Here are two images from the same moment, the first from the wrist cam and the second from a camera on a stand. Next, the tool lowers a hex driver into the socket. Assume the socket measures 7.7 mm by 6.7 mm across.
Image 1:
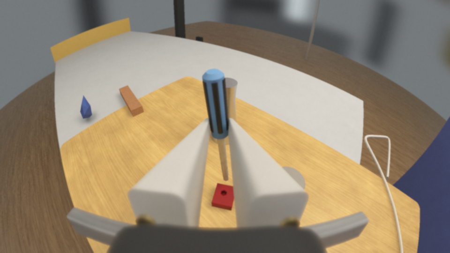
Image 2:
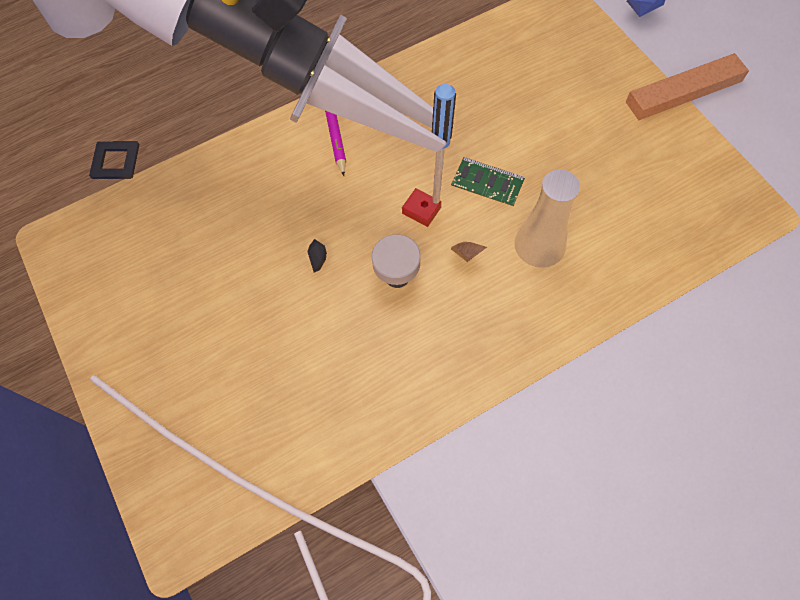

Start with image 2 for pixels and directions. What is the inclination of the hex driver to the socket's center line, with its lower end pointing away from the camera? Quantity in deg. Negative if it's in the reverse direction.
-6

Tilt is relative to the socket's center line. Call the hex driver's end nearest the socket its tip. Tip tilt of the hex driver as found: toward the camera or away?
As found, the tip is tilted 6° toward the camera.

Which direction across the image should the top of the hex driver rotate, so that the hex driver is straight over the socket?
Left

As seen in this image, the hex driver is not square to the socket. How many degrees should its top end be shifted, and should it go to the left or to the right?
2 degrees, to the left

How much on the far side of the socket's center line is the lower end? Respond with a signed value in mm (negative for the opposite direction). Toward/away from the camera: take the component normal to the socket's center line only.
-6

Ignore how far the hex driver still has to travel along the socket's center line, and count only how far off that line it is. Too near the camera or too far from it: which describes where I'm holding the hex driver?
Too near the camera.

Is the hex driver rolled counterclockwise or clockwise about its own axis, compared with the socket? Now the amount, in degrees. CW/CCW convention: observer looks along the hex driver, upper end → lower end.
Unclear from this view: somewhere between 5° counterclockwise and 42° counterclockwise. A closer look or another angle would help.

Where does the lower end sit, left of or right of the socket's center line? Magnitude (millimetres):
Right, 11 mm

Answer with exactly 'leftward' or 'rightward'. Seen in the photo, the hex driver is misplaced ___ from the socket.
rightward
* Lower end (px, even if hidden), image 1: (226, 178)
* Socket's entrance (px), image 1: (223, 192)
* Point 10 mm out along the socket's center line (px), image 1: (223, 189)
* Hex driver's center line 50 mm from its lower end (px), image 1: (222, 153)
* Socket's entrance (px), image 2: (424, 203)
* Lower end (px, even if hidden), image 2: (435, 200)
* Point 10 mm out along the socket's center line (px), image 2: (424, 198)
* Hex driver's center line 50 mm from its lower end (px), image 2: (439, 165)
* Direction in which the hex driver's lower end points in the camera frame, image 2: [-0.01, 0.49, 0.87]
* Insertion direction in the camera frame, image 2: [0.03, 0.40, 0.92]
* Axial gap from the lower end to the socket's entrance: 15 mm
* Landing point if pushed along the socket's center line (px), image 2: (435, 209)
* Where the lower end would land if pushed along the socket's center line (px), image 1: (225, 184)
